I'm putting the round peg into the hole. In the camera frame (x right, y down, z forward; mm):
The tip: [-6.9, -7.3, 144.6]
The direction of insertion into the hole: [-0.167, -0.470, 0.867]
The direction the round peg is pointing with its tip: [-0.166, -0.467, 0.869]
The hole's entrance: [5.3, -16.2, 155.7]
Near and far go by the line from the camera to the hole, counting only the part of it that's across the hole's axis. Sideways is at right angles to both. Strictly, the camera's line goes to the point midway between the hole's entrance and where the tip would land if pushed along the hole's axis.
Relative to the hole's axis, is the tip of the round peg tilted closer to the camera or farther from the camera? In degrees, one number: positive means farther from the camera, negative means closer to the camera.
+0.2

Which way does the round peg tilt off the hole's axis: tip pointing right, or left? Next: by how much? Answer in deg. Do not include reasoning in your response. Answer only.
0.0°

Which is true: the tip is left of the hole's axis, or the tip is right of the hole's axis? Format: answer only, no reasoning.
left
